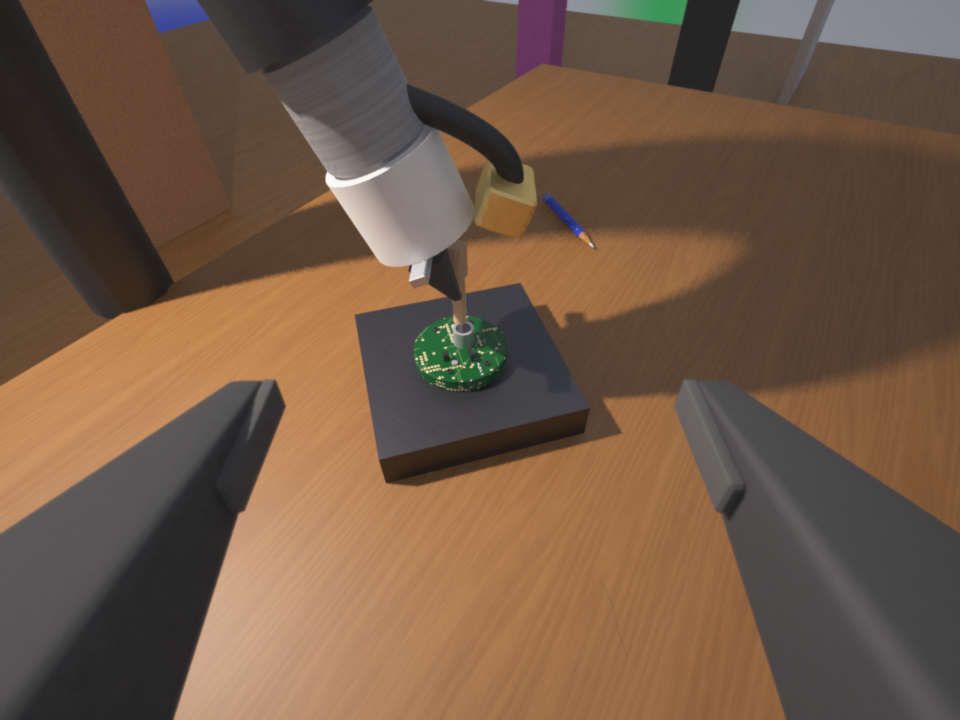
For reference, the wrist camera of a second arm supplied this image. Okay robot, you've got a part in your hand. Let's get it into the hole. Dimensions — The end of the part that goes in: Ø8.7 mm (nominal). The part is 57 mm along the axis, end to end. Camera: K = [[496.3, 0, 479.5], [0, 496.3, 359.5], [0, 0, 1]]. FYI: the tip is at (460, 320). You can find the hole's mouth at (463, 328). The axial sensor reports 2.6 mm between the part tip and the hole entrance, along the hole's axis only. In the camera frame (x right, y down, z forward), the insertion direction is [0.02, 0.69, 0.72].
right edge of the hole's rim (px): (471, 327)
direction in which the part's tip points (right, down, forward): [0.01, 0.75, 0.66]
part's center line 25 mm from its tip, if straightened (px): (458, 291)
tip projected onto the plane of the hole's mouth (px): (460, 323)
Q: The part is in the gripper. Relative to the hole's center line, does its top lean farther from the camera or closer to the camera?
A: farther
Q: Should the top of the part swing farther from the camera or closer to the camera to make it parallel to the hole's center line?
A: closer
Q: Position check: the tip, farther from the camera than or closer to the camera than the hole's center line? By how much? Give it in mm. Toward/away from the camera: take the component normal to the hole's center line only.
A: 5 mm farther
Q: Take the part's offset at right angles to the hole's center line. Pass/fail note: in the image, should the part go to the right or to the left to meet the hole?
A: To the right
